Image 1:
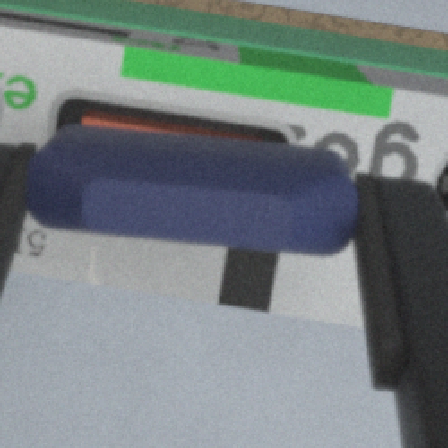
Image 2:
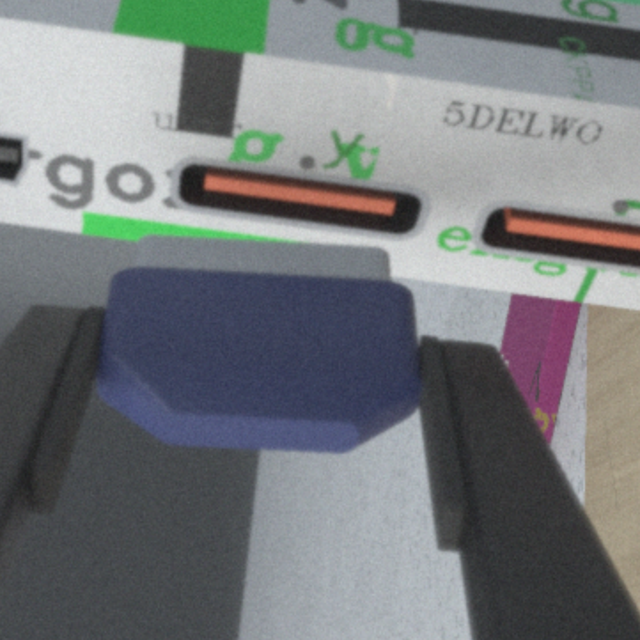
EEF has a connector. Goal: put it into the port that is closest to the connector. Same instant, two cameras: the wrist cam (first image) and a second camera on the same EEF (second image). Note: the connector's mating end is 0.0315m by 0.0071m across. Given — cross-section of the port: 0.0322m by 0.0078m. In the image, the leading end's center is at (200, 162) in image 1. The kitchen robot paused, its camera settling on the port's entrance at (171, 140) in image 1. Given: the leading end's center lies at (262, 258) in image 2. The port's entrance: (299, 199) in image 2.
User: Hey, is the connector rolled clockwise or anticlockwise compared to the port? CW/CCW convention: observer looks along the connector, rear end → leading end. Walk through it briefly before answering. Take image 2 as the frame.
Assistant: Across its leading end, its midline runs from (136, 251) to (387, 265)
Matched to the port, that would run from (137, 245) to (386, 271)
So it's rolled about 4° anticlockwise
Answer: anticlockwise

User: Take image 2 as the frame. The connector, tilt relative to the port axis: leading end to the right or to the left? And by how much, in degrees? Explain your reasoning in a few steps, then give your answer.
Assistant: Leading end at (262, 258)
20 mm back along its center line: (258, 385)
If it were straight, that would be at (251, 384)
The difference has a component of 7.6 px to the right
At about 8.82 px/mm, that's 7.6 / 8.82 = 0.9 mm
Its rear end leans asin(0.9 / 20) = 3° that way, so its leading end points to the left
Answer: 3 deg left

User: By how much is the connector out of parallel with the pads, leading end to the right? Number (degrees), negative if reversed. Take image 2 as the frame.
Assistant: -2

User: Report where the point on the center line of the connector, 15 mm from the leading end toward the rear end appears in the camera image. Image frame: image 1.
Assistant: (193, 188)

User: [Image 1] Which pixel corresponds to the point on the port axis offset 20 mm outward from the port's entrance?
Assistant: (165, 172)

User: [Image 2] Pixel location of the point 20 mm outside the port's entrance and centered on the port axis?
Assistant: (292, 311)

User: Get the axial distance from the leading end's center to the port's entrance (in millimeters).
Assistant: 11.7

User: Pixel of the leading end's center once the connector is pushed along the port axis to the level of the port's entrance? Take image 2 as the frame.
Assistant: (268, 195)

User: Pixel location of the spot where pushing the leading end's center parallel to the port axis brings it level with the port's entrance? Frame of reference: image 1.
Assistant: (201, 144)
